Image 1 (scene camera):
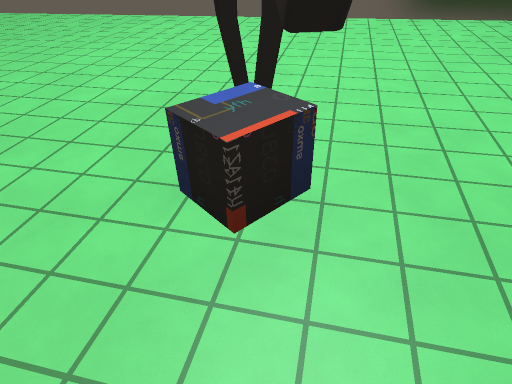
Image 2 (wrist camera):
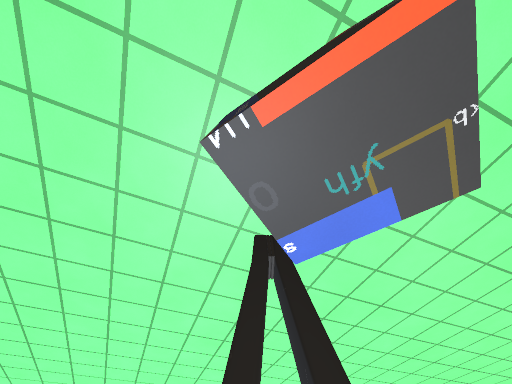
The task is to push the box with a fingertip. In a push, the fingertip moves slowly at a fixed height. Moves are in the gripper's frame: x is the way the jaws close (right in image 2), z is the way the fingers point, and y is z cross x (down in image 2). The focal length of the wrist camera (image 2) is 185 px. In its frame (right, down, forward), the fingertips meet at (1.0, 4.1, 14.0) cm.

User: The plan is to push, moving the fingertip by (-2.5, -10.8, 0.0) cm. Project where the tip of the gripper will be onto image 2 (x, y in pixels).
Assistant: (221, 78)

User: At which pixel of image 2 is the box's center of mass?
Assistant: (319, 141)

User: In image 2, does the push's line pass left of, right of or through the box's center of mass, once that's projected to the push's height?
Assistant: Left of it

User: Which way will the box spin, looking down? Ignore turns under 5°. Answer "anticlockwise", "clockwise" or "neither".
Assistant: clockwise

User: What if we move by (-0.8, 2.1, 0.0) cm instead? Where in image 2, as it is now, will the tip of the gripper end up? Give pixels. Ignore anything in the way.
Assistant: (258, 265)

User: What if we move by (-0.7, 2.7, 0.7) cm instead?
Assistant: (259, 262)

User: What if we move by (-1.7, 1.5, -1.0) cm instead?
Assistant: (246, 271)

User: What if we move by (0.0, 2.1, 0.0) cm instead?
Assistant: (268, 265)

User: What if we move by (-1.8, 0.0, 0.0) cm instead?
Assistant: (245, 246)

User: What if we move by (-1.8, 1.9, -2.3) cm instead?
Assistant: (245, 290)

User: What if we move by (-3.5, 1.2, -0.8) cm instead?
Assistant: (222, 266)
